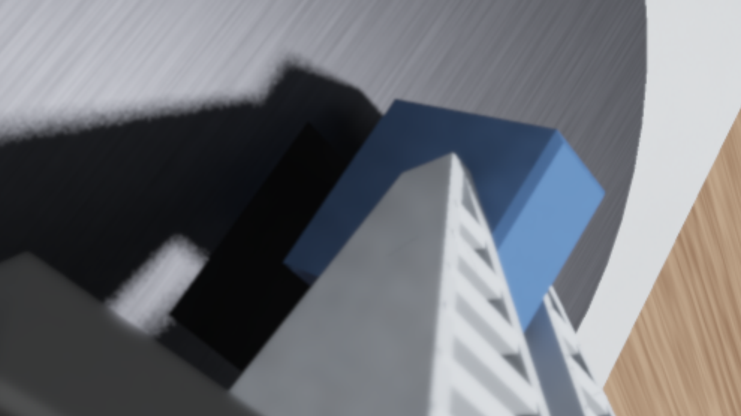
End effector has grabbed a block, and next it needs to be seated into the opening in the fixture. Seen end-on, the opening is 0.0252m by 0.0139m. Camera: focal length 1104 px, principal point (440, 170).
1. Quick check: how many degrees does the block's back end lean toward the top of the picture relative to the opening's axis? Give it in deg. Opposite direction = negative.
-1
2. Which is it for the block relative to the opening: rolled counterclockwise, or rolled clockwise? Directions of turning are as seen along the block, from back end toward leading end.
counterclockwise
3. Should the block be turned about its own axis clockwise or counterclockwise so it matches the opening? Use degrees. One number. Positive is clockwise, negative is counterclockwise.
2
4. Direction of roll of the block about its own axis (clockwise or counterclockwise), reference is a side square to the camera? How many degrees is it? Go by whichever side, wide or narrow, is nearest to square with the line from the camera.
21 degrees clockwise
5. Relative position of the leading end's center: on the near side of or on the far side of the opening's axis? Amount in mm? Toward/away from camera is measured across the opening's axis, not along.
6.8 mm to the far side
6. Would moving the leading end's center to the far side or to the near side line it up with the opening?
near side
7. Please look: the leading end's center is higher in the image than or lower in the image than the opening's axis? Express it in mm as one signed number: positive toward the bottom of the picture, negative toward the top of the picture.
-7.6
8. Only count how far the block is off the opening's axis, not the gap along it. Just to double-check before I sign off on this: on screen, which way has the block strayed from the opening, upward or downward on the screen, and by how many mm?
Upward, 7.6 mm
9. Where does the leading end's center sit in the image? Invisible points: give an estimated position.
(363, 204)
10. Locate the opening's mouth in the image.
(279, 250)
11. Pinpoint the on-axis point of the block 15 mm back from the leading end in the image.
(456, 232)
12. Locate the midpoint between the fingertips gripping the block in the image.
(470, 212)
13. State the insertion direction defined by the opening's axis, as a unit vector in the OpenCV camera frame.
[-0.69, -0.16, 0.70]
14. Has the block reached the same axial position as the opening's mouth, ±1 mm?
no
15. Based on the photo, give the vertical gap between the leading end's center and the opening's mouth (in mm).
3.1
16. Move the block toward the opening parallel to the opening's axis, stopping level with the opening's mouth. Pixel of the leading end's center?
(346, 199)
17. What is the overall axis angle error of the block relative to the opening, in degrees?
1
